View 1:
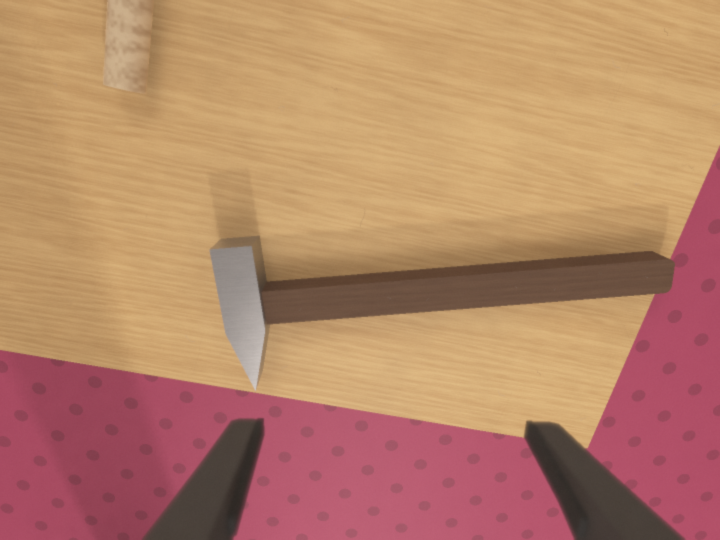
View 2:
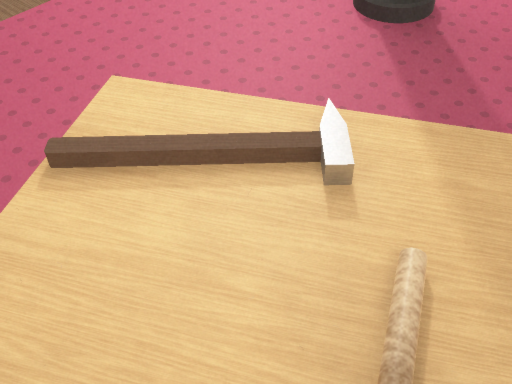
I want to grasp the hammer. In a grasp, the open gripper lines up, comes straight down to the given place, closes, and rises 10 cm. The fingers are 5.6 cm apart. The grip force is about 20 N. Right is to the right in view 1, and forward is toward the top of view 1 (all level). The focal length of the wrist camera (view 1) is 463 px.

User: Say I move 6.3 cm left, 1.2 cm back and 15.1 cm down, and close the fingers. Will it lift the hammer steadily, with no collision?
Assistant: Yes.

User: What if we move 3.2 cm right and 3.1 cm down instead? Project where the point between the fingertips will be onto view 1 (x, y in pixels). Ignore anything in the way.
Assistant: (502, 355)

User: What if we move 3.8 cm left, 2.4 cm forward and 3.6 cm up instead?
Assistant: (117, 451)

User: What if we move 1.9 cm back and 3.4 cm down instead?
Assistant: (383, 406)

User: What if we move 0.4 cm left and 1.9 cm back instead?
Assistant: (377, 495)

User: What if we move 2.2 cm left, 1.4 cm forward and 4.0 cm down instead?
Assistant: (308, 298)

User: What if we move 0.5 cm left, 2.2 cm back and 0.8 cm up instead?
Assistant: (374, 539)

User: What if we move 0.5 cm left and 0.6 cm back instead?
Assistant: (370, 451)

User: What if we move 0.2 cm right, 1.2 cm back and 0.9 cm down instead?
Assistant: (399, 446)
